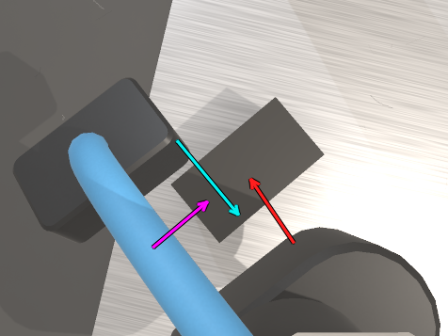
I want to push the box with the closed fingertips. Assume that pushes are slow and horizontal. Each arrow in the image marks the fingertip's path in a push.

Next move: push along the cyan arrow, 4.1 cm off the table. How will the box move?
It slides, and turns counterclockwise by about 45° (seen from above).
